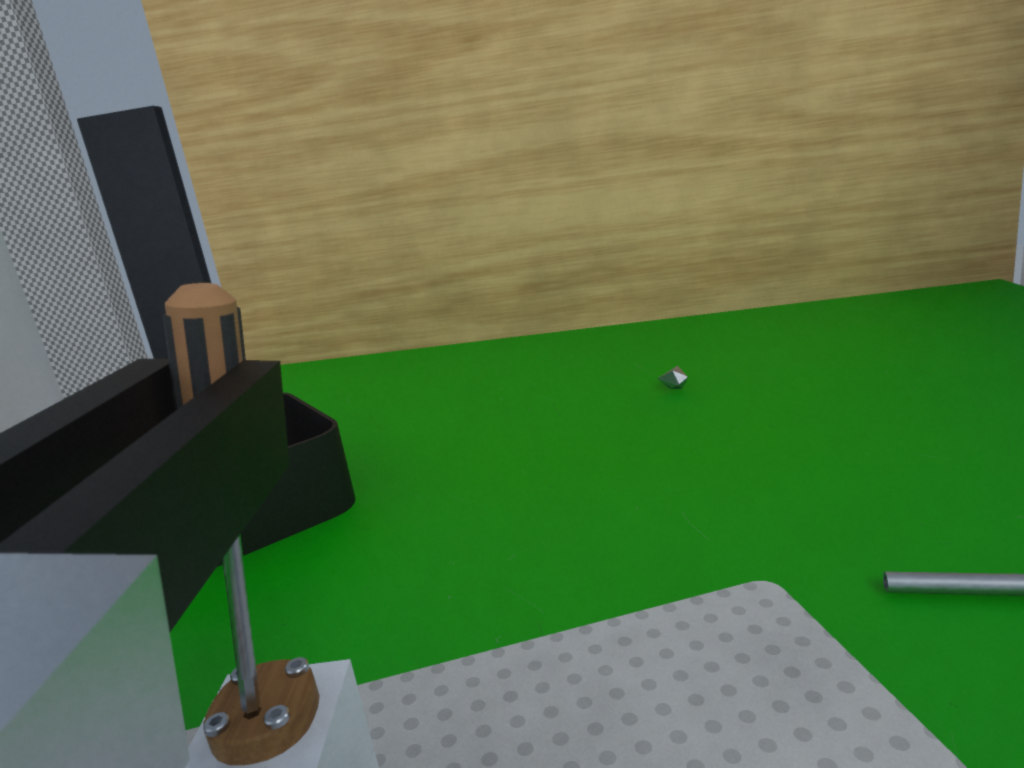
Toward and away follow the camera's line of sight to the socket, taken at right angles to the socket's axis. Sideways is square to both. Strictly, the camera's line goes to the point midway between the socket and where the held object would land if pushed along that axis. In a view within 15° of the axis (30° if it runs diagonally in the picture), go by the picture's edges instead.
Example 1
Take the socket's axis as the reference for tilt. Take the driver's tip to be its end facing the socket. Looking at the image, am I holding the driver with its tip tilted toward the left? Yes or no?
Yes
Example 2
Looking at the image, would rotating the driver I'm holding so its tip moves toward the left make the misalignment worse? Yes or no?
Yes
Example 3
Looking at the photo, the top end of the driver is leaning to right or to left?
right
